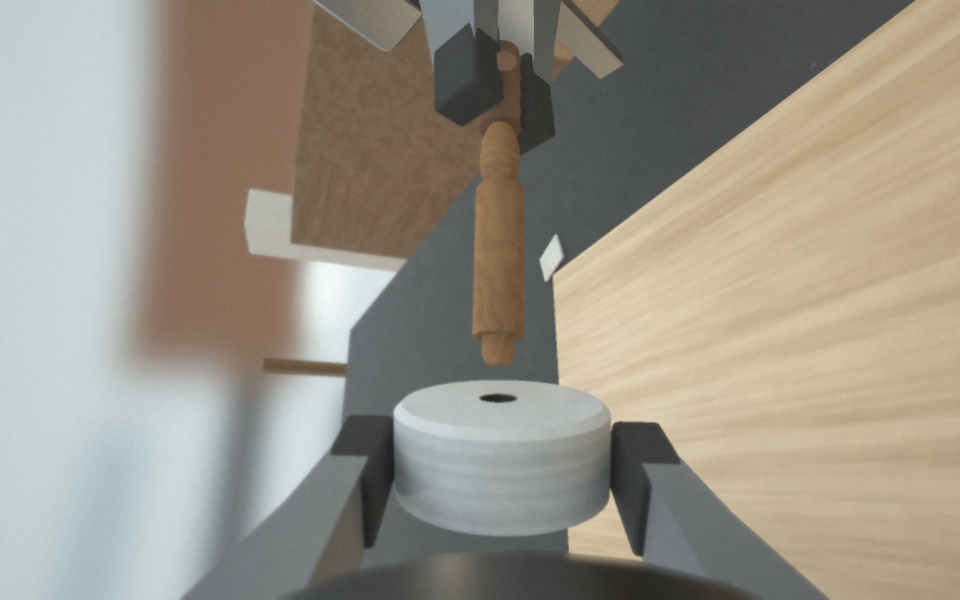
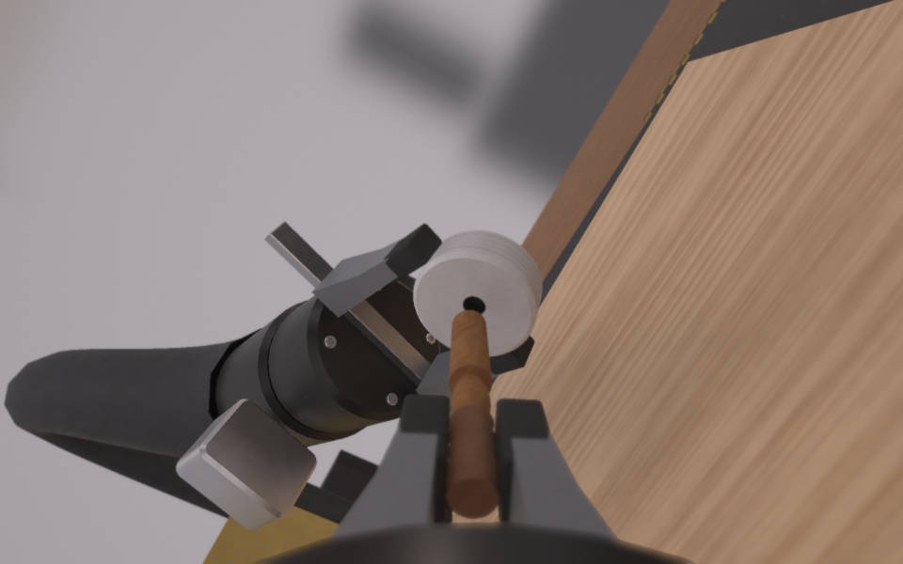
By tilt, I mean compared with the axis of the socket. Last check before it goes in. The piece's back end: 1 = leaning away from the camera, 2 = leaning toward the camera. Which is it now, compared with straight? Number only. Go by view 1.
1
